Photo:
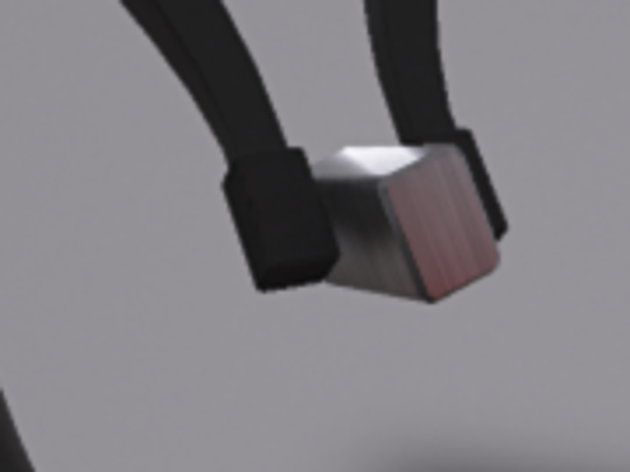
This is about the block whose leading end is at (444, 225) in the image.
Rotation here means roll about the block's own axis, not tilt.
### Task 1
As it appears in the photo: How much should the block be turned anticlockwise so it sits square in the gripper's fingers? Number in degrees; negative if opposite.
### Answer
-17
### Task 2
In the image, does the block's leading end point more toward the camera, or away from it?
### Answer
toward
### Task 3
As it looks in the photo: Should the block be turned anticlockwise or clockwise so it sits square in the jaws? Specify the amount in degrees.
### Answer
17° clockwise
